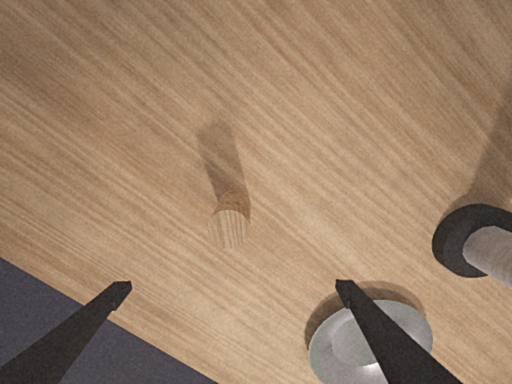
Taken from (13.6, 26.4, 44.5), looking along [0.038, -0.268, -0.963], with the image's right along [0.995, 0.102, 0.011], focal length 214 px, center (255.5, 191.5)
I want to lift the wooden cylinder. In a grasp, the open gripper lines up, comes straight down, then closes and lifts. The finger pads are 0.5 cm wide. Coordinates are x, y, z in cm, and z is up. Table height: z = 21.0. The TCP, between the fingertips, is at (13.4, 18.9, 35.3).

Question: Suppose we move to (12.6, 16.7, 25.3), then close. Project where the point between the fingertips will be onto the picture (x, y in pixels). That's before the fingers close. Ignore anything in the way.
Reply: (233, 232)

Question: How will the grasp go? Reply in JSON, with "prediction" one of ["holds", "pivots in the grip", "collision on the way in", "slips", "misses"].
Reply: {"prediction": "slips"}
